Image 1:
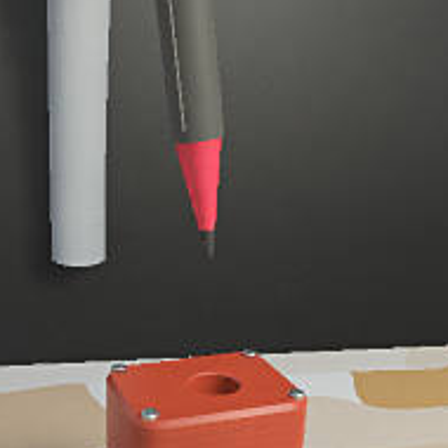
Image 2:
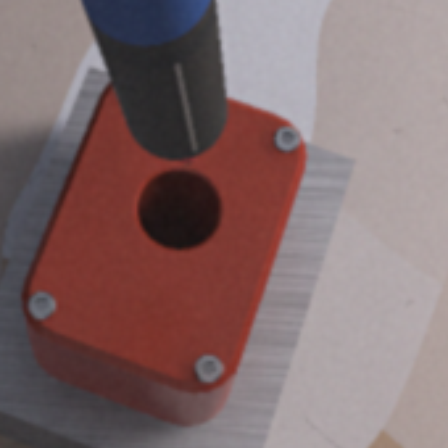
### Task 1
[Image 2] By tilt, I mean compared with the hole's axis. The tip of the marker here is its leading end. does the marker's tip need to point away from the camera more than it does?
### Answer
no

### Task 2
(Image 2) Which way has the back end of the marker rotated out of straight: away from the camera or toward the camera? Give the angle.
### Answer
Toward the camera, 7°

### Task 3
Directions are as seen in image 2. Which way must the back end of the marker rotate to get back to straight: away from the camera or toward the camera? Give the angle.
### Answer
Away from the camera, 7°

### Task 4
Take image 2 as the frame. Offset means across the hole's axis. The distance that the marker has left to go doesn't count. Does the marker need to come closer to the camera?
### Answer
No.

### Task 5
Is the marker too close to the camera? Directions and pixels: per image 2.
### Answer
Yes.

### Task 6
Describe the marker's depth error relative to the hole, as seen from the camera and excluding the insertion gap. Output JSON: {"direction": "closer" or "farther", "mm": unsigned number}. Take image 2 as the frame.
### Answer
{"direction": "closer", "mm": 4.9}

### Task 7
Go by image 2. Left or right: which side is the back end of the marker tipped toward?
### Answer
Left

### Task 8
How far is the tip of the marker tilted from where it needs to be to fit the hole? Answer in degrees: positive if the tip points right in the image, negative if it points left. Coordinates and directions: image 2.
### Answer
+5°

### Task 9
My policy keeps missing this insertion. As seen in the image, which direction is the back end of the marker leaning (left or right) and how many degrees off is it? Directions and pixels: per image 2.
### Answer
Left, 5 degrees
